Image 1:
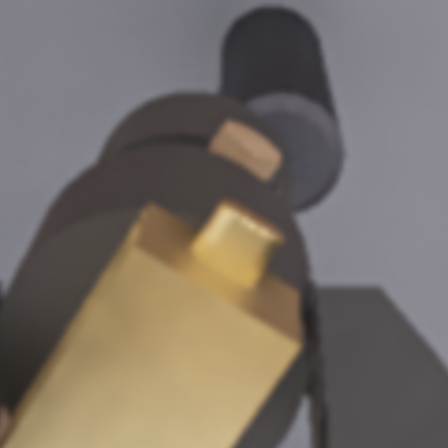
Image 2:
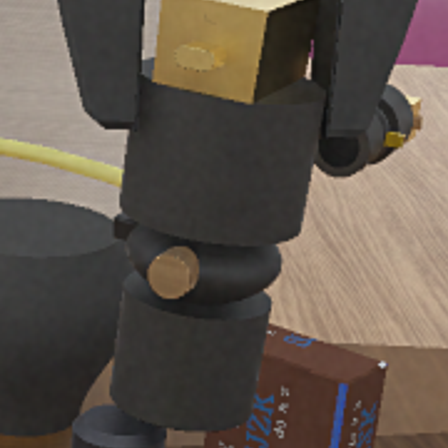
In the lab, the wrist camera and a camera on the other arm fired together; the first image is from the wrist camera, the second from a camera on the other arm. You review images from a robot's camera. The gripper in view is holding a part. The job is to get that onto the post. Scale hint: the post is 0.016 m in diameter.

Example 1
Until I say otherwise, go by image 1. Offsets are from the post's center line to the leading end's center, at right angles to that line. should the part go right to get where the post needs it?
yes

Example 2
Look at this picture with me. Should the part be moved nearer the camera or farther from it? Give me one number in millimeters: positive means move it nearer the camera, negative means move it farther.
+2.9 mm

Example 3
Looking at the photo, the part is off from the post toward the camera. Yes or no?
No

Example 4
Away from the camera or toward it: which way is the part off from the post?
away

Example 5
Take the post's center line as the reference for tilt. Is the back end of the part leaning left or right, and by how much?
Left, 3.1°

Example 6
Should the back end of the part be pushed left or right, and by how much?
Right, 3.1°
